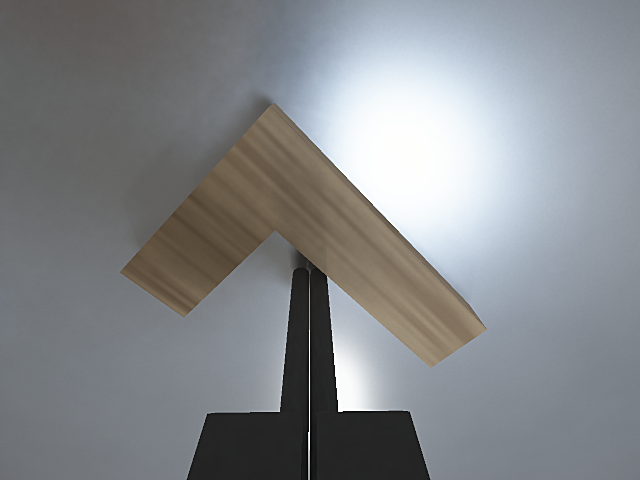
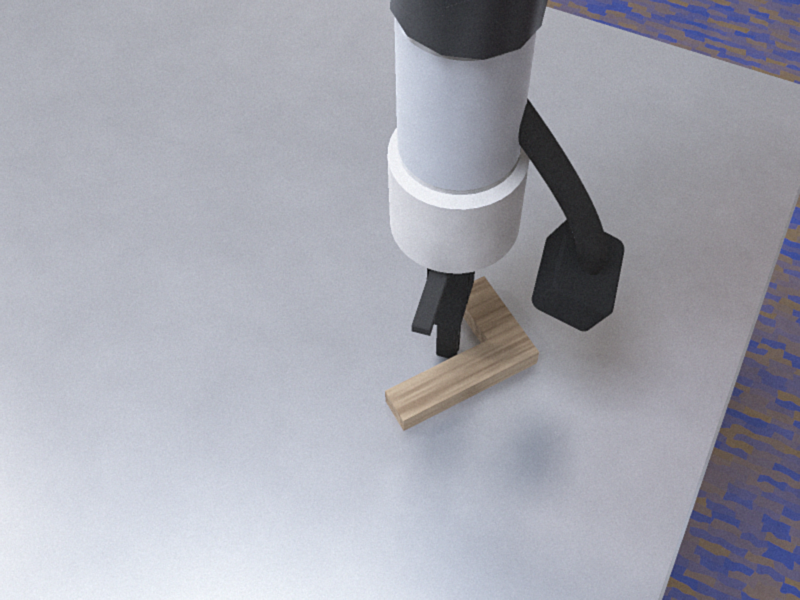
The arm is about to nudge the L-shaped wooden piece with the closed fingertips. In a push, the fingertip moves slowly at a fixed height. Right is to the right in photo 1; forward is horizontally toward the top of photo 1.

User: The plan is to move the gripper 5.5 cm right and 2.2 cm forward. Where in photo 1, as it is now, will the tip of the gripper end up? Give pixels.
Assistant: (496, 217)

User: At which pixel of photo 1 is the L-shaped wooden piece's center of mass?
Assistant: (313, 247)

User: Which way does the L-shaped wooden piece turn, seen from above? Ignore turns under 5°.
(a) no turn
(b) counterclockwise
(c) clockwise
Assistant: b
